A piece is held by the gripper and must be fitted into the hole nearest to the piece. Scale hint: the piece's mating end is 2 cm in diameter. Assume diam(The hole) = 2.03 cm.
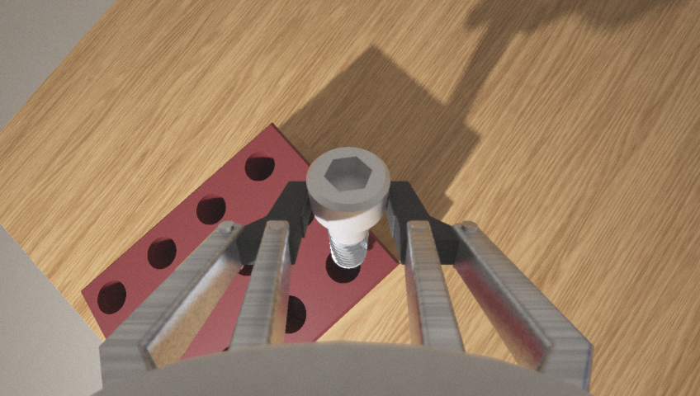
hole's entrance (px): [343, 264]
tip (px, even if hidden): [348, 252]
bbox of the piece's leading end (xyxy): [332, 237, 365, 267]
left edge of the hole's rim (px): [325, 264]
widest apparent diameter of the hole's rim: 37 px
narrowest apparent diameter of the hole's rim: 35 px
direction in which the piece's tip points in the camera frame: [0.00, 0.58, 0.81]
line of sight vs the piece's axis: 25°
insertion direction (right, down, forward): [0.14, 0.20, 0.97]
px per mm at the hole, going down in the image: 1.8
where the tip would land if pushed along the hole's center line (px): [349, 252]
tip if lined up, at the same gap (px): [341, 265]
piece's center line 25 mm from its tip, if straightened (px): [341, 251]

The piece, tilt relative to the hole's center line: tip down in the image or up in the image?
down

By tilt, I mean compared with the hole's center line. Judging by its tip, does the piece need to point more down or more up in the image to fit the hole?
up

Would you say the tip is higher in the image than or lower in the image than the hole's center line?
higher

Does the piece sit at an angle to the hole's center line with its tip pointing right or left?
left

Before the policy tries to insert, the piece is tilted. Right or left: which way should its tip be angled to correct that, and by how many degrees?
Right, 8 degrees
